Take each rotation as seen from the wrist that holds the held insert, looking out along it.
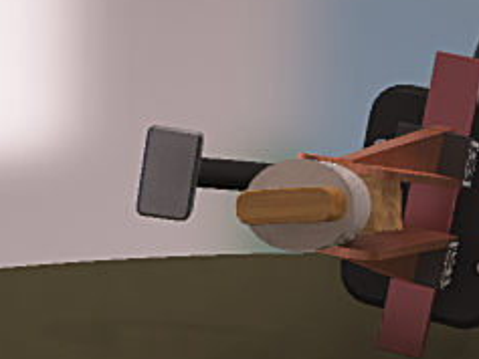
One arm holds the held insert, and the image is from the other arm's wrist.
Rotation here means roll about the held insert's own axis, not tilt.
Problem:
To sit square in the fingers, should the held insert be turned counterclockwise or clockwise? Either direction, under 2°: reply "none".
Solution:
Counterclockwise
